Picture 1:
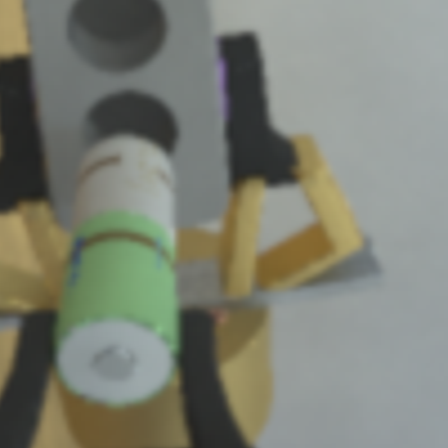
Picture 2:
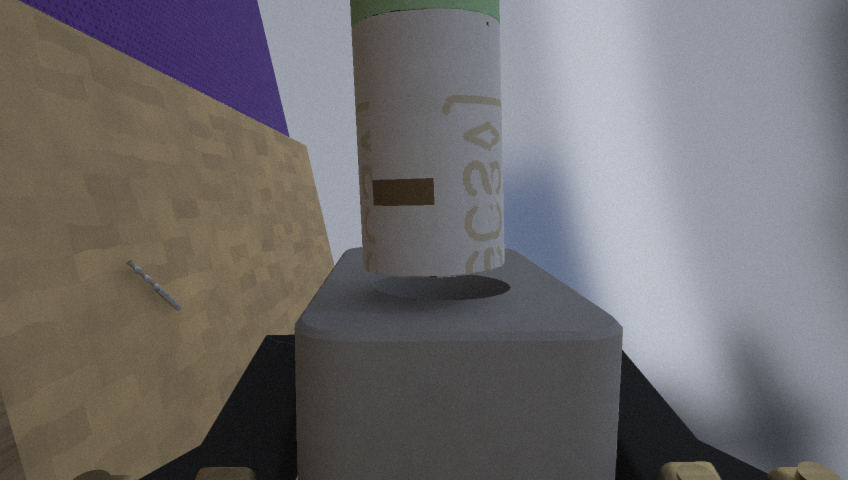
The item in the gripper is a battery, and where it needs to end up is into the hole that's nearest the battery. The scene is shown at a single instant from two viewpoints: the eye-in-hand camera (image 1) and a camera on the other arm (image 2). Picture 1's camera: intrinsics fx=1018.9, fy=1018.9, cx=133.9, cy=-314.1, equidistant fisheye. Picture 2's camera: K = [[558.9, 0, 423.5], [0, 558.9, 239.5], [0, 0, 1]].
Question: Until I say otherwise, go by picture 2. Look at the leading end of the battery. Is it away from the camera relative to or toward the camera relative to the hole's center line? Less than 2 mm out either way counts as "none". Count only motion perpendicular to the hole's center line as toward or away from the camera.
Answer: Toward
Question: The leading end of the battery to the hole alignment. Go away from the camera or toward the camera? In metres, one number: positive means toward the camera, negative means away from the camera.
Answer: -0.009
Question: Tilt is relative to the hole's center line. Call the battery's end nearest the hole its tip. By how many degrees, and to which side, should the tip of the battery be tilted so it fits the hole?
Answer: 2.6° to the left
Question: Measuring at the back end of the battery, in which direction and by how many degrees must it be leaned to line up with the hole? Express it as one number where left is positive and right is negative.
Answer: -2.6°
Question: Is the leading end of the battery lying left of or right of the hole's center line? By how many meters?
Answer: Left, 0.001 m
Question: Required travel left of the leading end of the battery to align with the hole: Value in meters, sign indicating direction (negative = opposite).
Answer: -0.001
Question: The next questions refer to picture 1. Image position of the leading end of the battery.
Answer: [125, 175]
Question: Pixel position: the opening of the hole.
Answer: [129, 133]
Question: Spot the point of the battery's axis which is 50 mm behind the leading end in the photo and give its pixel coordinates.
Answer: [118, 298]
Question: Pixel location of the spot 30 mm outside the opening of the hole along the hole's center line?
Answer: [133, 196]
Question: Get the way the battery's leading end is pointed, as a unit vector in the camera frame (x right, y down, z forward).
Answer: [0.02, -0.02, 1.00]
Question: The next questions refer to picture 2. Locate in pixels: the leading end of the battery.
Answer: [433, 265]
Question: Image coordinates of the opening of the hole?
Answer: [441, 284]
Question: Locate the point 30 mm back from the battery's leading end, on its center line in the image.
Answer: [426, 59]
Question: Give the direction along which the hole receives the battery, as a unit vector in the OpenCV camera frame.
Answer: [-0.01, 0.99, 0.12]
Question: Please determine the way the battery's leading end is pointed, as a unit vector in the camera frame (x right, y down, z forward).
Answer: [0.04, 0.99, 0.12]
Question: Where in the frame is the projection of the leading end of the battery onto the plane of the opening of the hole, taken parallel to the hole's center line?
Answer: [433, 296]
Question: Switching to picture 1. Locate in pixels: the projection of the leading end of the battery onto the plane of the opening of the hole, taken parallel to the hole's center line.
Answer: [125, 166]
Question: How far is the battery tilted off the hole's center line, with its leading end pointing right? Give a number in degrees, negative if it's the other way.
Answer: 2.6
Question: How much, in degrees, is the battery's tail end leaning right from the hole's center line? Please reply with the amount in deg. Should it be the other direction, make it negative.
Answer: -2.6
